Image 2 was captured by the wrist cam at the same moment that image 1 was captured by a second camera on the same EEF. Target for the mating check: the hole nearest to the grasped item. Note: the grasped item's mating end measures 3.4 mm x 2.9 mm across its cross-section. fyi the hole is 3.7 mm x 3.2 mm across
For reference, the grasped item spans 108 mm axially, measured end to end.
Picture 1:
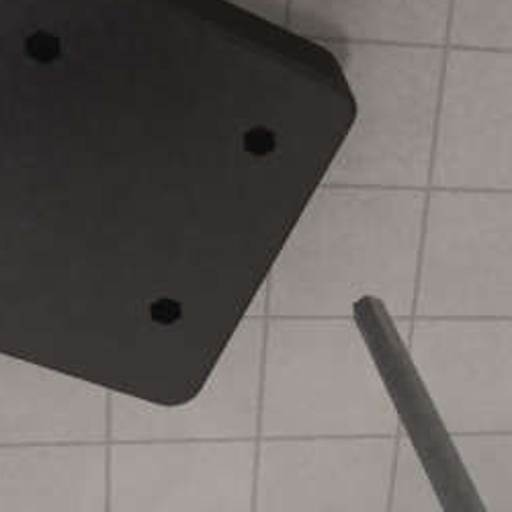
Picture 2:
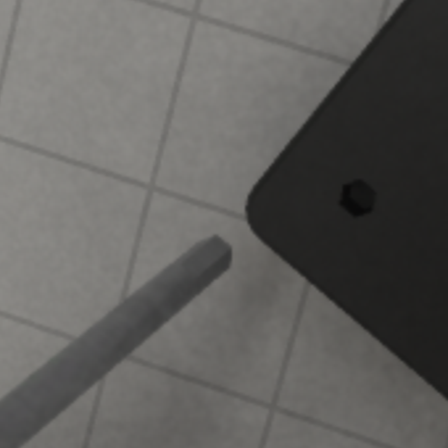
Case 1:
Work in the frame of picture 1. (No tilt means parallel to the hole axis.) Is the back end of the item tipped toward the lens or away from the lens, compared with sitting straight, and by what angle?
Toward the lens, 2.0°
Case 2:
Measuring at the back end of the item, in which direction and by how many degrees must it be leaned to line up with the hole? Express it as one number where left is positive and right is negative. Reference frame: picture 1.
+1.8°
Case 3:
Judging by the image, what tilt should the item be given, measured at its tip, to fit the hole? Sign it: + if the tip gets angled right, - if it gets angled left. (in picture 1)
1.8°
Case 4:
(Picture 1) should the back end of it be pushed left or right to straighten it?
left
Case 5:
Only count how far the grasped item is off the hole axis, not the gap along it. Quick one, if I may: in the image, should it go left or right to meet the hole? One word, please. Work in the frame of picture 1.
left
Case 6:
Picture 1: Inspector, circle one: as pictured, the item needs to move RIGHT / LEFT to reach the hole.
Left
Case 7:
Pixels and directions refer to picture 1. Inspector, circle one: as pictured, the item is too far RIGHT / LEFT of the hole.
Right
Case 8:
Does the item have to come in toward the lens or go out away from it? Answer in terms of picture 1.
in
